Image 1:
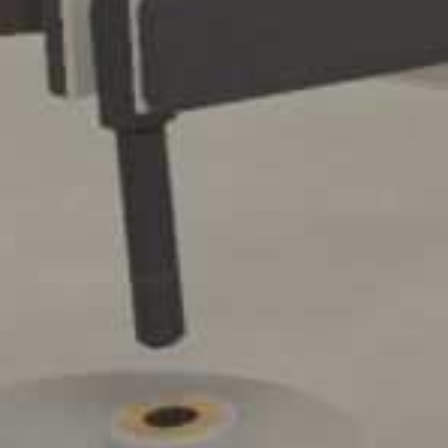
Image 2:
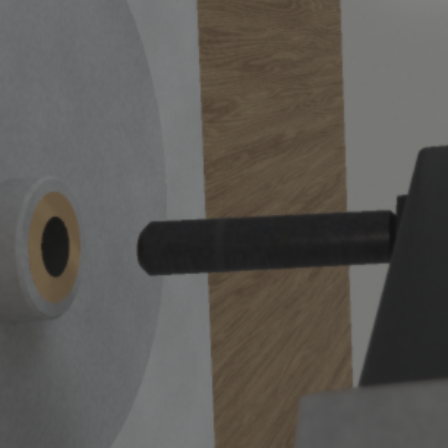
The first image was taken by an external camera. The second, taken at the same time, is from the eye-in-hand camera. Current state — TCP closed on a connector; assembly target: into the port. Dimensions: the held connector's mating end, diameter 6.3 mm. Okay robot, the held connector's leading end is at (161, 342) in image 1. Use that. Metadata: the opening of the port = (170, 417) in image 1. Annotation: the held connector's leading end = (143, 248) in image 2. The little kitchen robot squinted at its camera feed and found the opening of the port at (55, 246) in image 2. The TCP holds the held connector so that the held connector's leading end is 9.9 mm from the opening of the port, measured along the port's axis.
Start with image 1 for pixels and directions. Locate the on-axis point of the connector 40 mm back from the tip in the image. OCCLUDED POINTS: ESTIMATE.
(131, 44)

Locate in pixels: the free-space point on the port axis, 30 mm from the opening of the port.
(158, 197)

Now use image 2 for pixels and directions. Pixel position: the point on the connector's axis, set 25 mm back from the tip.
(357, 238)

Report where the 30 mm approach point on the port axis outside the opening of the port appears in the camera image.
(312, 223)

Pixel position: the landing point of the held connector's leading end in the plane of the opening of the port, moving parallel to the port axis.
(57, 256)

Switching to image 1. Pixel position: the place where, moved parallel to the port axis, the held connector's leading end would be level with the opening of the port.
(165, 414)

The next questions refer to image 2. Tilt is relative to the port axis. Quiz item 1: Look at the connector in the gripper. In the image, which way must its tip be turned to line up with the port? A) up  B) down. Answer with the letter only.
B

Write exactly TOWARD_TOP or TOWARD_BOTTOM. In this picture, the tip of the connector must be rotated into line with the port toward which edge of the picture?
TOWARD_BOTTOM

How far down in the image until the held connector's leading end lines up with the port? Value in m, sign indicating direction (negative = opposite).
-0.001

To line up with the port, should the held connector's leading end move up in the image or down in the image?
Up

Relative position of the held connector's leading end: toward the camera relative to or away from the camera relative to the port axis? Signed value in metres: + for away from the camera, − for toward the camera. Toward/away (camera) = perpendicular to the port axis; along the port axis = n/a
0.001

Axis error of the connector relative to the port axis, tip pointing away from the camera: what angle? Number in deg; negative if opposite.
-2

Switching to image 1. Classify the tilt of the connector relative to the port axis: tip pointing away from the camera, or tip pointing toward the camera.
Toward
